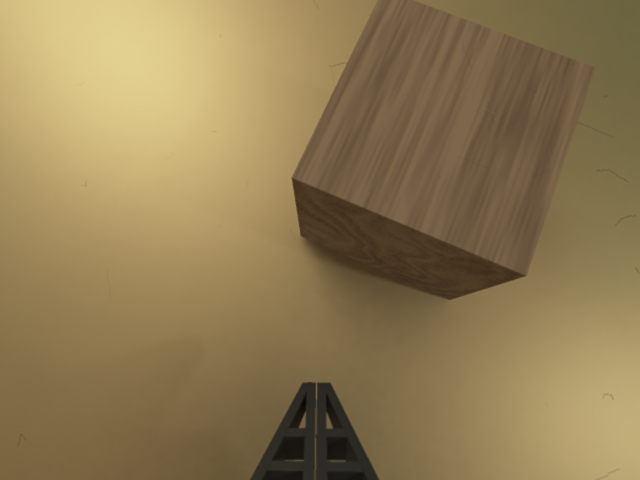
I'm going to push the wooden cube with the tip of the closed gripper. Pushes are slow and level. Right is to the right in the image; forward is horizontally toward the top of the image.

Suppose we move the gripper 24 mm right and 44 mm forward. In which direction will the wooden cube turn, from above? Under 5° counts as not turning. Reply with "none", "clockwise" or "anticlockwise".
none

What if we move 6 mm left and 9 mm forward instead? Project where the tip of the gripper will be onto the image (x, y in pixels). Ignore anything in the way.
(291, 348)

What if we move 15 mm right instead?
(380, 390)

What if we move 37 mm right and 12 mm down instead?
(461, 385)

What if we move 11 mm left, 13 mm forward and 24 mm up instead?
(258, 330)
